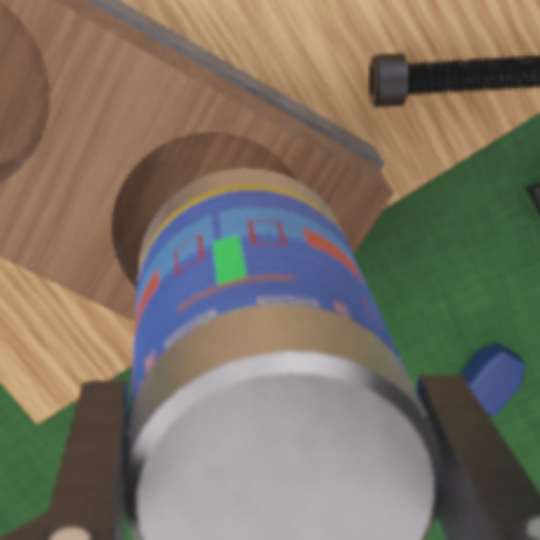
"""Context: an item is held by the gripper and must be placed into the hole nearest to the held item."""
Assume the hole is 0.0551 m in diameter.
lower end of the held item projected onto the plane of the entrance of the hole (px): [229, 193]
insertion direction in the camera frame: [-0.03, -0.47, 0.88]
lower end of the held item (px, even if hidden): [242, 267]
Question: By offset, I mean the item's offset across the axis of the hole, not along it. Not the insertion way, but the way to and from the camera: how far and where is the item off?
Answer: 9.5 mm too close to the camera
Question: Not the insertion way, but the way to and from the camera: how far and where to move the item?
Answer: 9.5 mm farther from the camera
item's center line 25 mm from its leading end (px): [251, 312]
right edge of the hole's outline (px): [308, 215]
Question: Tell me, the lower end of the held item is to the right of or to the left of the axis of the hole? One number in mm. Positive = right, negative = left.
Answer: 6.7
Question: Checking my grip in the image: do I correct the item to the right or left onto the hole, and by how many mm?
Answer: Left, 6.7 mm
